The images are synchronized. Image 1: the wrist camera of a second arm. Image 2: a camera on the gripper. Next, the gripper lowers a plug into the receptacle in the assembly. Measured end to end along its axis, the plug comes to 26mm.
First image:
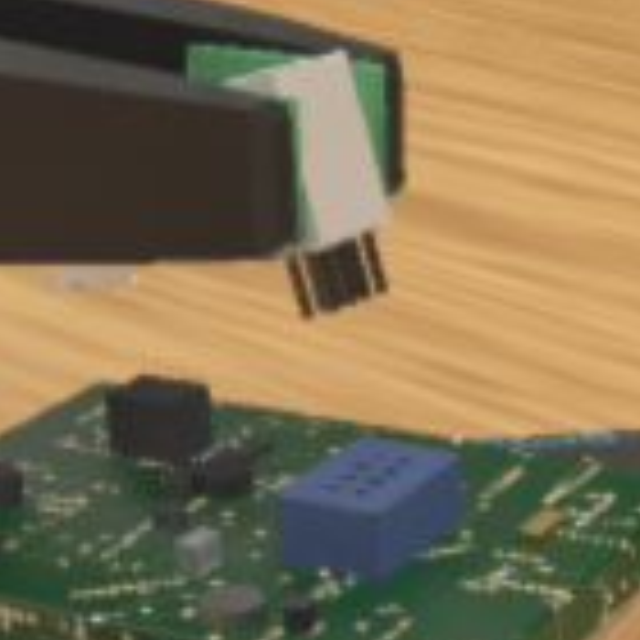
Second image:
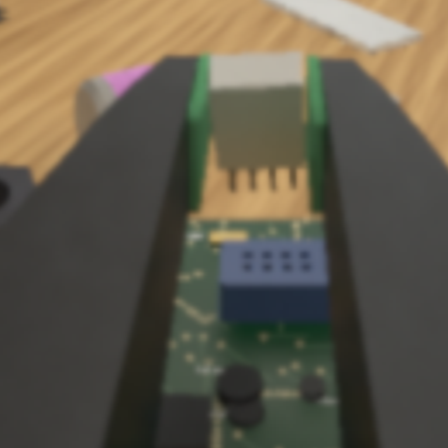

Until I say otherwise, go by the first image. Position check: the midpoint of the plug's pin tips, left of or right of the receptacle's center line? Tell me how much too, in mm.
Left, 1.9 mm
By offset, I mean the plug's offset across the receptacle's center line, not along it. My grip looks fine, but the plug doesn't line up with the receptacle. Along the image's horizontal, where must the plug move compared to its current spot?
To the right of it.
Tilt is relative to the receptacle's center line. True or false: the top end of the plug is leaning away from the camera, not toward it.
True
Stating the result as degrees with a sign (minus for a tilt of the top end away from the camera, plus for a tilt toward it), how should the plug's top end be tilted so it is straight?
+13°
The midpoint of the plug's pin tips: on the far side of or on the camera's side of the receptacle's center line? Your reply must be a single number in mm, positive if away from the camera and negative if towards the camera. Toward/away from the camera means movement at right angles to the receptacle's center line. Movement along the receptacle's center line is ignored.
4.2
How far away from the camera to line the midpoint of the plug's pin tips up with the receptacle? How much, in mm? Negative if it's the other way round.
-4.2
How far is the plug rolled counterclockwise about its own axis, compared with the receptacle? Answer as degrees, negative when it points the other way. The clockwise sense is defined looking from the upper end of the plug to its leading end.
-1
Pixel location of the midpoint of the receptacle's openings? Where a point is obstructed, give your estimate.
(369, 473)
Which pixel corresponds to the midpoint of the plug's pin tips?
(346, 305)
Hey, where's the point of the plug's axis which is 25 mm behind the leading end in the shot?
(281, 76)
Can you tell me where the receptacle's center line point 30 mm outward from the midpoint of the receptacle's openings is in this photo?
(360, 208)
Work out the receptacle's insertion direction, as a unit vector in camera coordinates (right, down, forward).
[0.01, 0.87, 0.49]
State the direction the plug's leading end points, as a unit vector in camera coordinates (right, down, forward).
[0.26, 0.92, 0.29]
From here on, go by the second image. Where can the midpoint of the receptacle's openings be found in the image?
(276, 260)
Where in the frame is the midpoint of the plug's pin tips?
(263, 181)
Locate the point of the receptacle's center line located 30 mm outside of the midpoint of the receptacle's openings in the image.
(279, 109)
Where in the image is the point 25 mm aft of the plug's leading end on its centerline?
(255, 73)
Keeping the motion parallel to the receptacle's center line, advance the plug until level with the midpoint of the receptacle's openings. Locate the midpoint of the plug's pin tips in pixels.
(261, 272)
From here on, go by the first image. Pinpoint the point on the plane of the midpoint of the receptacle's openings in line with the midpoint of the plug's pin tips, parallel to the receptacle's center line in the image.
(352, 460)
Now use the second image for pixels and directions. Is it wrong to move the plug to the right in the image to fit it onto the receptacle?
No
